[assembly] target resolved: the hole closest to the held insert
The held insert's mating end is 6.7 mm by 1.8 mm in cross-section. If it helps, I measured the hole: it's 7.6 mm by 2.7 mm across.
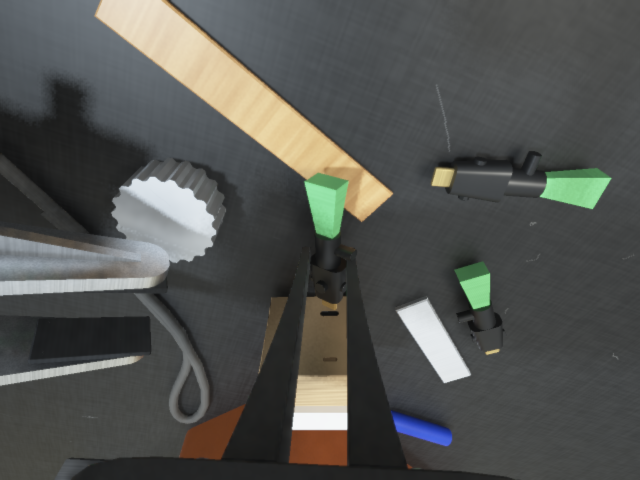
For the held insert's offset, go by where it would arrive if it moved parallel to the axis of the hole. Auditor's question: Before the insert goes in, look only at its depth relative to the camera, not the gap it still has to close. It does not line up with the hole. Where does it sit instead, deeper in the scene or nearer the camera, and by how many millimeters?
Nearer the camera, 1.5 mm

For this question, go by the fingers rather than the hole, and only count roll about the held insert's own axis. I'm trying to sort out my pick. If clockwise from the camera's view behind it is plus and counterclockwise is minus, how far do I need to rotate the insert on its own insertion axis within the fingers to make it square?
-31°

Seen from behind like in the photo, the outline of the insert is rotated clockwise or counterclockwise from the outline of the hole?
clockwise

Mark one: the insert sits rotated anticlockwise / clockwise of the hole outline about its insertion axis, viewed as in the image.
clockwise

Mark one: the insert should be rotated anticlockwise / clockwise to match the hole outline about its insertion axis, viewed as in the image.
anticlockwise
